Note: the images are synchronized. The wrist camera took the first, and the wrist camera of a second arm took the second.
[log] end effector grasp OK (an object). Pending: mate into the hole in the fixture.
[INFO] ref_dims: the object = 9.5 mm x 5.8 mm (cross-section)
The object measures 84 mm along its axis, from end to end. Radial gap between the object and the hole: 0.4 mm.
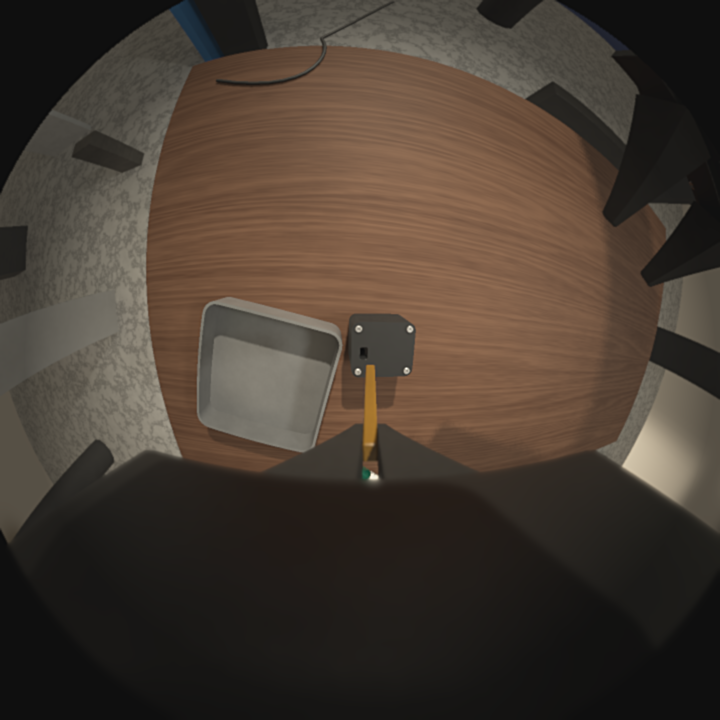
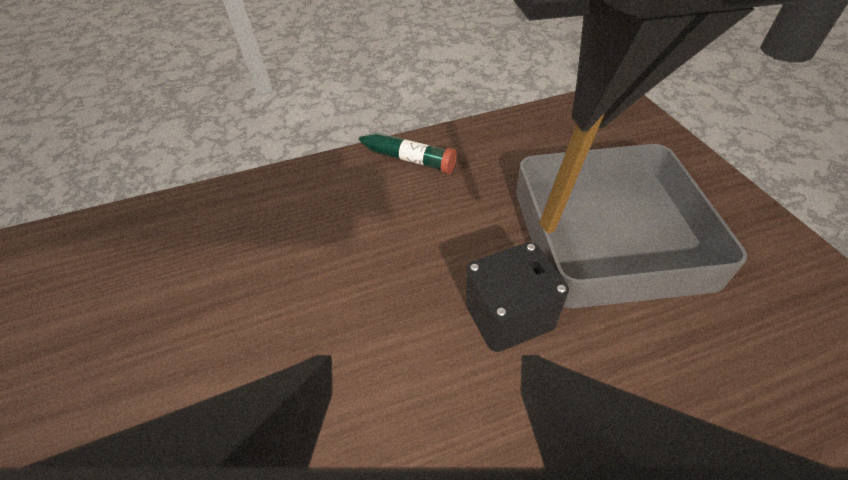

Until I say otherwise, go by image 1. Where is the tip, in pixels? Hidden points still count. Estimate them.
[370, 371]

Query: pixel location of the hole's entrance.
[363, 353]

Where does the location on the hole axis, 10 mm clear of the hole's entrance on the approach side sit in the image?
[365, 357]

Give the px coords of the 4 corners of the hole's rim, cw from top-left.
[359, 347], [367, 347], [367, 359], [359, 359]

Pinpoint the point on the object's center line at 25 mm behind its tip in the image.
[370, 387]

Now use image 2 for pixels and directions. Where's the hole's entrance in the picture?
[537, 267]

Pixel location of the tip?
[546, 227]

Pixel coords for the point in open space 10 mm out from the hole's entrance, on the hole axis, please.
[539, 257]

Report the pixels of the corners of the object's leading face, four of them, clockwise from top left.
[539, 223], [545, 222], [553, 231], [547, 233]

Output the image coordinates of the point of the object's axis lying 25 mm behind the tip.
[559, 195]

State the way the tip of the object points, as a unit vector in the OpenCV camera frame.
[-0.08, 0.68, 0.73]

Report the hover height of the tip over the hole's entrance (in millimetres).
39

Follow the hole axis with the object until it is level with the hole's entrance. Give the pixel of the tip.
[536, 267]

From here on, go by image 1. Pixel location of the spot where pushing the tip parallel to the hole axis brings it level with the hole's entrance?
[364, 353]

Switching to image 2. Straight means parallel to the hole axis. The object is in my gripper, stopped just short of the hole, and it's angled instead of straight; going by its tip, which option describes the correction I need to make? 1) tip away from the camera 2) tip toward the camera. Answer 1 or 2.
1

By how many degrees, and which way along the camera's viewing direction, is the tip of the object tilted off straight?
4.9° toward the camera

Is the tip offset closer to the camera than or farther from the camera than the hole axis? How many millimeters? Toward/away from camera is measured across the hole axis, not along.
0 mm

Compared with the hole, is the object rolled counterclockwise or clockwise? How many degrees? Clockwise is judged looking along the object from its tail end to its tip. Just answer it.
1.9° counterclockwise

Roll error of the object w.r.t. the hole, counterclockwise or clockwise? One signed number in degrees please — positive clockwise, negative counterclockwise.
-1.9

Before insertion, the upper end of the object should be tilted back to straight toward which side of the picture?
Left

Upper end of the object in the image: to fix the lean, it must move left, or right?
left

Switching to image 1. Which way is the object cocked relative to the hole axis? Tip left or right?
right

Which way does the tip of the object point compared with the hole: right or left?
Right
